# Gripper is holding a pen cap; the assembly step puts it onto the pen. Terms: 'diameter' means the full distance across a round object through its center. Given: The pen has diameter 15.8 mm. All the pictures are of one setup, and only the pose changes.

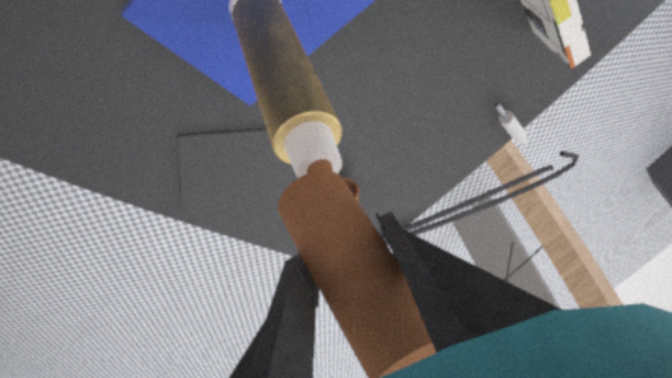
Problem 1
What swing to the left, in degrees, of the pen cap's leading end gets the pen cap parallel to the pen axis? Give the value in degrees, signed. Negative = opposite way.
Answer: -8
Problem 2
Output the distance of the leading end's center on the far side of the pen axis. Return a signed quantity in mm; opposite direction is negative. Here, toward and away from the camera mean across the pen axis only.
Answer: -1
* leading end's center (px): (311, 197)
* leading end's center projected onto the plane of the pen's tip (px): (309, 193)
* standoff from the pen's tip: 2 mm

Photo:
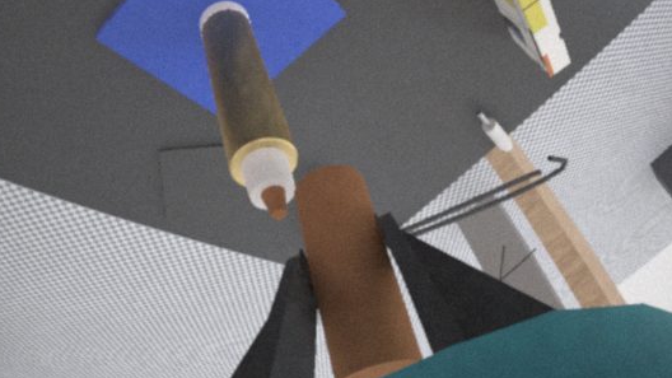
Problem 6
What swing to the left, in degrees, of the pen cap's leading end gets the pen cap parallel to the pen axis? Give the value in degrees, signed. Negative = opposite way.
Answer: 5
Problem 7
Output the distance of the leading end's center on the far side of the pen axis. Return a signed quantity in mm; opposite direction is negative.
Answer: -6
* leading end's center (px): (329, 189)
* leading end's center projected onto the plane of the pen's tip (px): (327, 184)
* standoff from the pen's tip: 2 mm
